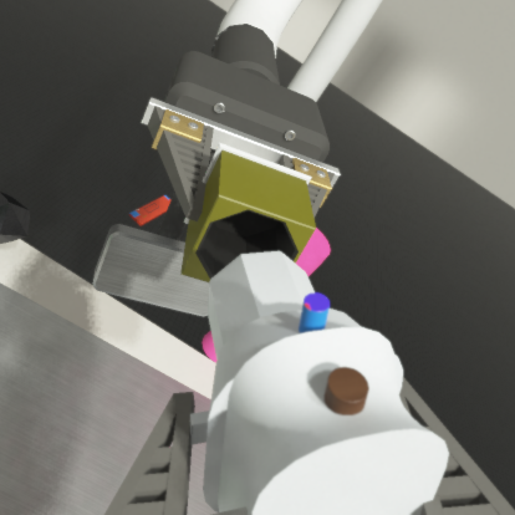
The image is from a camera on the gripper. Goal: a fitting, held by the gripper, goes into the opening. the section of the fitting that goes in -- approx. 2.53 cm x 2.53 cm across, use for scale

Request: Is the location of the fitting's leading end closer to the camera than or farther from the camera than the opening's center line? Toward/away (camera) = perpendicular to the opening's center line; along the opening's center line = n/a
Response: closer
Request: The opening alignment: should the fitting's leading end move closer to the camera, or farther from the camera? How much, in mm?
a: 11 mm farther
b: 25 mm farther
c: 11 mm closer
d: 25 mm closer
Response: a
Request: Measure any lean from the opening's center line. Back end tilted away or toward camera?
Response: away
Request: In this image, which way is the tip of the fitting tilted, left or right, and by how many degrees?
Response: Left, 11 degrees
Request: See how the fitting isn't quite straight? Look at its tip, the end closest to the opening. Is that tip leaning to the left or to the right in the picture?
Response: Left
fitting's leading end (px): [255, 288]
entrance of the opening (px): [247, 252]
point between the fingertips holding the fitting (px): [290, 391]
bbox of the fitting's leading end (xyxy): [209, 251, 300, 323]
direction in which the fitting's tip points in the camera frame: [-0.27, -0.47, 0.84]
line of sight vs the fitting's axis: 45°
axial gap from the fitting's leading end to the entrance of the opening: 29 mm
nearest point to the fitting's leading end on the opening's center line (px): [248, 320]
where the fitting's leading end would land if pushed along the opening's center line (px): [253, 223]
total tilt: 12°
